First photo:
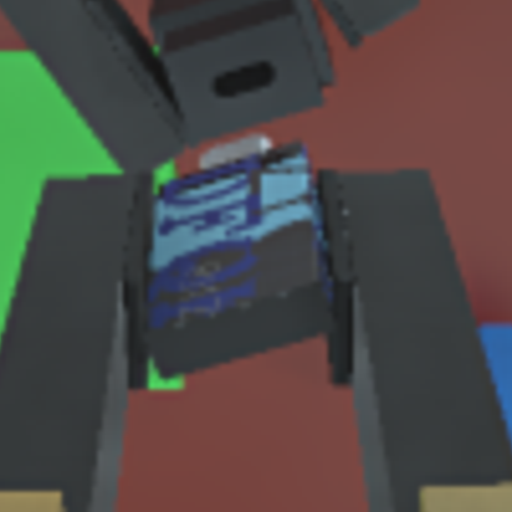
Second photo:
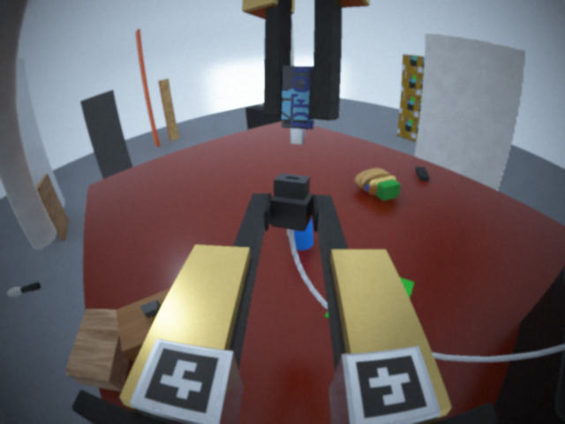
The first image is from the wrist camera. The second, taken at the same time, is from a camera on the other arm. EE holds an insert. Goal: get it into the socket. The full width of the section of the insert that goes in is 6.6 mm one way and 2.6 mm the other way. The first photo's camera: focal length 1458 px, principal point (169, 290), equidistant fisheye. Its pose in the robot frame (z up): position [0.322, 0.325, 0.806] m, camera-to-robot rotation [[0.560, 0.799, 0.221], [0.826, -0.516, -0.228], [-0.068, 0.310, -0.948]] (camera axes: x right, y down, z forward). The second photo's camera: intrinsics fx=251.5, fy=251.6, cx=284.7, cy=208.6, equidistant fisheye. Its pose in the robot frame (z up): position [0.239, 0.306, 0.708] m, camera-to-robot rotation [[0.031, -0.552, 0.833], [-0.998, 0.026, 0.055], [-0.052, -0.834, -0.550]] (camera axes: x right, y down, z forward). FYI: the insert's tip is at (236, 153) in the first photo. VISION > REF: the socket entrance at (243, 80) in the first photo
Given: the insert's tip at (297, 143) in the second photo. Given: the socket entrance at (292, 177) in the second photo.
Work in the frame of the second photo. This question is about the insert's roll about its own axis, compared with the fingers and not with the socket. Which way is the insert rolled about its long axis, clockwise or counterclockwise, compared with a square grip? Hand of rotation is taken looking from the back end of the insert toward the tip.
counterclockwise
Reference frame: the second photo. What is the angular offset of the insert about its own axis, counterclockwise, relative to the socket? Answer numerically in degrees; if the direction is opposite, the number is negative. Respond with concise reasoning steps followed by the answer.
Across its tip, its midline runs from (290, 143) to (304, 144)
Matched to the socket, that would run from (290, 143) to (304, 144)
So it's rolled about 0°
=> 0
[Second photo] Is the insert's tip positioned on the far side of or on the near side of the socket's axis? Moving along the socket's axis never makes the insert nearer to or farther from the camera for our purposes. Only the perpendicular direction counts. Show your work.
The second photo: tip at (297, 143), socket at (292, 177)
The first photo: tip at (236, 153), socket at (243, 80)
Let g be the gap along the axis, d the offset away from the second photo's camera, and s the offset to the right in the second photo
s ≈ 1.7 mm
In the second photo it looks 15.4 mm out along the axis: 0.95 g + 0.31 d = 15.4
In the first photo it looks 6.9 mm out along the axis: 0.33 g + 0.81 d + 0.49 s = 6.9
Solving: g = 15.9 mm, d = 1.0 mm
=> far side
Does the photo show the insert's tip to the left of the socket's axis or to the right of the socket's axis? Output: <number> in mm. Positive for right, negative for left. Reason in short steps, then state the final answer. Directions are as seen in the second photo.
Tip at (297, 143), socket at (292, 177)
Gap along the axis ≈ 15.8 mm
Pushed straight in, it lands at (296, 177)
Its miss has a component of 3.7 px right
Scale that way ≈ 2.17 px/mm
Offset = 3.7 / 2.17 = 1.7 mm
=> 1.7
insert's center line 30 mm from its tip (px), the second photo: (299, 76)
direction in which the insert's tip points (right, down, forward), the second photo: [-0.02, 0.91, 0.42]
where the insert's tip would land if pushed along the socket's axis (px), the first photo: (235, 96)
